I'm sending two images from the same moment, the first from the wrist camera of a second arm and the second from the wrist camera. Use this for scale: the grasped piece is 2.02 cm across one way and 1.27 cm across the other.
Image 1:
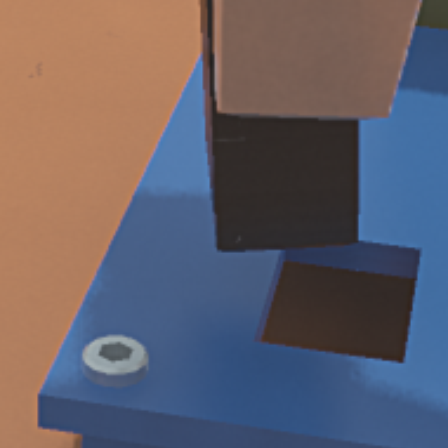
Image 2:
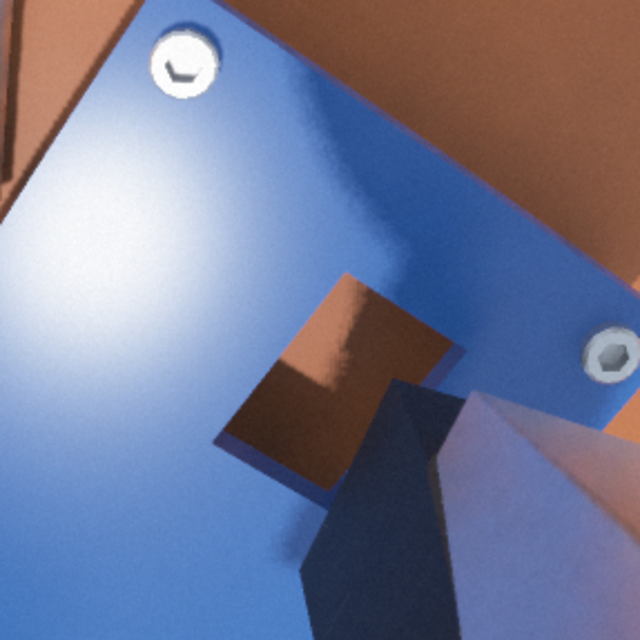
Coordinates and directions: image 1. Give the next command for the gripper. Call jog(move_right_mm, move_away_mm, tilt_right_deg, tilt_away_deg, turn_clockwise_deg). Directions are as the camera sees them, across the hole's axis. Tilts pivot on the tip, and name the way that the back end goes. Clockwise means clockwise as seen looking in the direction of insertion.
jog(6.9, -0.4, 5, 3, 13)
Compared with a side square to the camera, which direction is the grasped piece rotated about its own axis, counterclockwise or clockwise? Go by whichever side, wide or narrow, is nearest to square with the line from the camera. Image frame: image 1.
Counterclockwise
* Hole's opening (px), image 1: [341, 292]
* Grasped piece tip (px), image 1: [278, 196]
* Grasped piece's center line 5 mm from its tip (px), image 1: [277, 150]
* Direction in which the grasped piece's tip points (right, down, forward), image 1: [0.02, 0.86, 0.51]
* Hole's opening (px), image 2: [337, 399]
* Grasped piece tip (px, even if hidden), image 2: [409, 490]
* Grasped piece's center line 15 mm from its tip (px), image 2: [450, 597]
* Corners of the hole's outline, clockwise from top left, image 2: [345, 271], [467, 350], [330, 511], [211, 443]
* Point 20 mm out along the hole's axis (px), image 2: [351, 525]
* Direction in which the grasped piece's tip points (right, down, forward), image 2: [-0.08, -0.28, 0.96]
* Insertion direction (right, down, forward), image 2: [0.02, -0.29, 0.96]
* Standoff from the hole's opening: 9.7 mm
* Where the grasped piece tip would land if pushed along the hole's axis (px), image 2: [398, 433]
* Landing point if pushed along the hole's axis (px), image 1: [270, 283]
